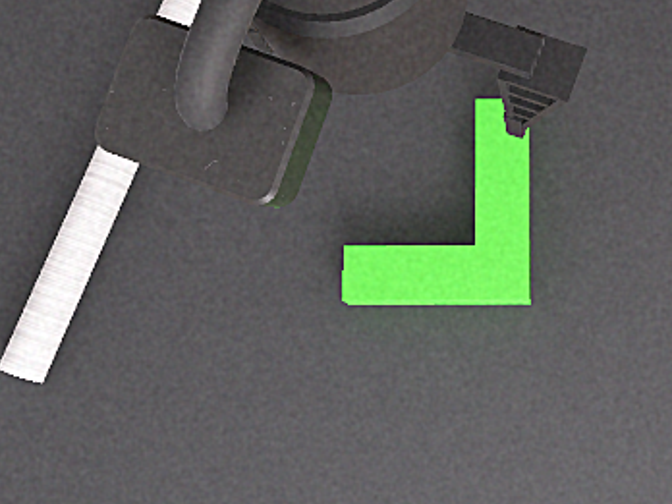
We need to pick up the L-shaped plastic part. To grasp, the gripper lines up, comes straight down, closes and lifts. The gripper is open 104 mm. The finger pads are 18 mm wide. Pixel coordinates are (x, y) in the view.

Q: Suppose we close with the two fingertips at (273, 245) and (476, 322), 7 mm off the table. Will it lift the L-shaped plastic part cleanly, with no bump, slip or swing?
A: No.
